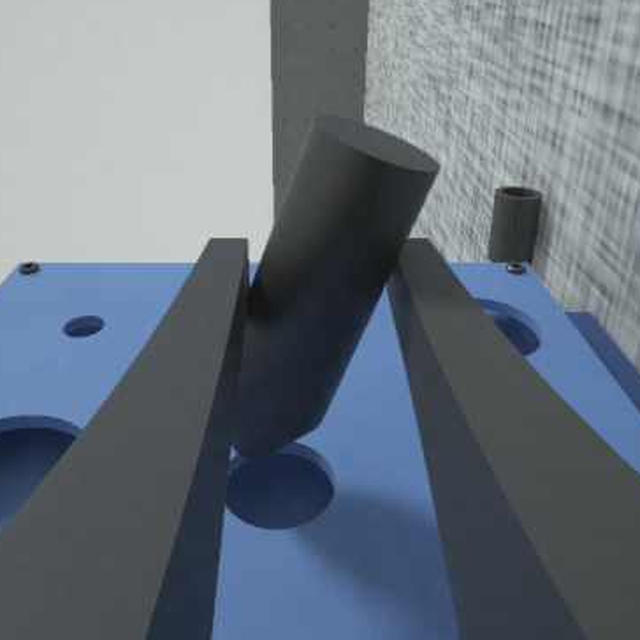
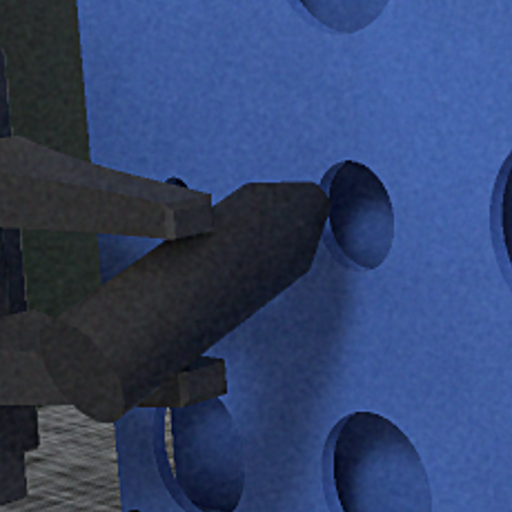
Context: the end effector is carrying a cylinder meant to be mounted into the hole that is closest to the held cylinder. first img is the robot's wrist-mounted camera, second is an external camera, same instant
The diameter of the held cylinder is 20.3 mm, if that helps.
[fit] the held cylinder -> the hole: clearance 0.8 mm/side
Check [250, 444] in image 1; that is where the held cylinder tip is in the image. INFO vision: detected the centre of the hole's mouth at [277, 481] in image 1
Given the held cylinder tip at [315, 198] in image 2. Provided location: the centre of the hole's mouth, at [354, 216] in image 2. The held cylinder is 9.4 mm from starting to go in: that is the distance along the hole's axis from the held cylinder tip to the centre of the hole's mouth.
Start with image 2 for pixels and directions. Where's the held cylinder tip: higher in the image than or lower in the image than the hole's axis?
Higher

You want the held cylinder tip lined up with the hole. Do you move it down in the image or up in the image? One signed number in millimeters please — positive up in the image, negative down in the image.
-5.0

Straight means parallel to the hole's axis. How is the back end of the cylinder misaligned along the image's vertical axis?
Tilted down

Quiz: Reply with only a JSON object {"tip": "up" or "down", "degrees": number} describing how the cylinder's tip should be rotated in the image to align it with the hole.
{"tip": "down", "degrees": 19.5}
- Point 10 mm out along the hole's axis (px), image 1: [277, 440]
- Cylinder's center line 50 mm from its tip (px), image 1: [350, 205]
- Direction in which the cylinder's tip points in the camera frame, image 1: [-0.34, 0.87, 0.36]
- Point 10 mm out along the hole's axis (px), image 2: [316, 225]
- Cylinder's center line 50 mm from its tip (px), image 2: [127, 338]
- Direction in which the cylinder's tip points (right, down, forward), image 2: [0.59, -0.43, 0.68]
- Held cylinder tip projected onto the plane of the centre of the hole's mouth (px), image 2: [350, 190]
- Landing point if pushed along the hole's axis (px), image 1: [251, 482]
